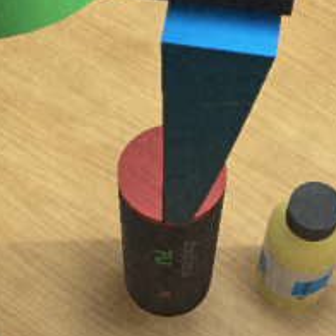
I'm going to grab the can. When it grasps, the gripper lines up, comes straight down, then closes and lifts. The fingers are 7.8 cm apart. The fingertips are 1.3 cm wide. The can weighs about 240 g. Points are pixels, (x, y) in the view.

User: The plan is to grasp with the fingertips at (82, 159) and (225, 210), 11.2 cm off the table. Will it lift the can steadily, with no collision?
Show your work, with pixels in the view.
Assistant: Way in: clear.
The fingers overlap it by 2.2 cm from their tips.
Width at the pads: 5.4 cm
Once gripped, the pads press on it head-on.
Weight: about 240 g
Center of mass: (169, 230), 0.1 cm horizontally from the middle of where it's gripped
The pads can hold that.
Answer: Yes
